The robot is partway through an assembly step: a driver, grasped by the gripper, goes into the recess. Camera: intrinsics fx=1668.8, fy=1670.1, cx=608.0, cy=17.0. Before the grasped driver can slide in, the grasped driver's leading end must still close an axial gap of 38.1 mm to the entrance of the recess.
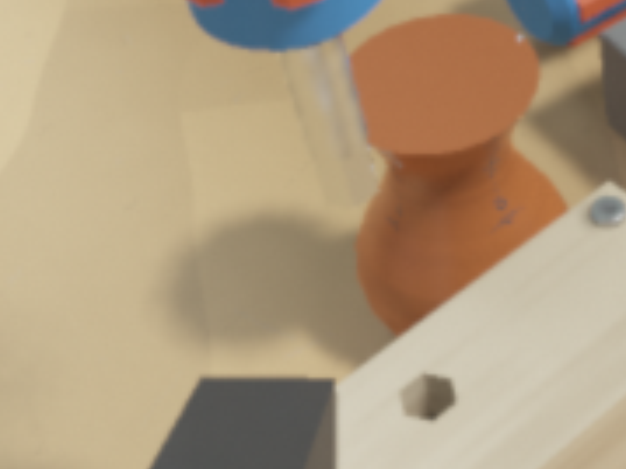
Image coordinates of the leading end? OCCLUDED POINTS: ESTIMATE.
(351, 189)

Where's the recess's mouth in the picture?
(427, 397)

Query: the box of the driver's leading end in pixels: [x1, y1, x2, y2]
[326, 171, 375, 208]

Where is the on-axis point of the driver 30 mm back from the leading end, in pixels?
(304, 27)

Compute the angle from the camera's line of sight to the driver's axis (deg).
45 deg

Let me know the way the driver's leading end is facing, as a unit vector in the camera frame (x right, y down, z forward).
[0.09, 0.74, 0.66]

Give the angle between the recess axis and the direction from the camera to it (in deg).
38 deg

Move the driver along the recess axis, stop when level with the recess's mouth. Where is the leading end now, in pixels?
(392, 365)

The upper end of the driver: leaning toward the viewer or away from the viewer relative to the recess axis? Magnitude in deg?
Toward, 1 deg

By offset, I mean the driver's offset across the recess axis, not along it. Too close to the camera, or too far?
Too far.

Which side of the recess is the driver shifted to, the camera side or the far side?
The far side, 7.5 mm.

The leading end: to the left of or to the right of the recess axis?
Left

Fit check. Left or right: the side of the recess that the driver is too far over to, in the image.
Left

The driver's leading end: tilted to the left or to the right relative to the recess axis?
Right

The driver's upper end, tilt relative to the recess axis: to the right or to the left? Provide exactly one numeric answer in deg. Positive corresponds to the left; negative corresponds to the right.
+2
